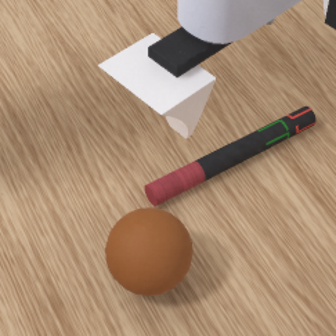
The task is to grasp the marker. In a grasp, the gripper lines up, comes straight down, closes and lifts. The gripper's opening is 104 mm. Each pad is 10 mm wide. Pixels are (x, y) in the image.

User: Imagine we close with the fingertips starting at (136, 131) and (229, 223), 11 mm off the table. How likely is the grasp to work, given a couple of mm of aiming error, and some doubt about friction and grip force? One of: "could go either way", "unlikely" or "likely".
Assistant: could go either way
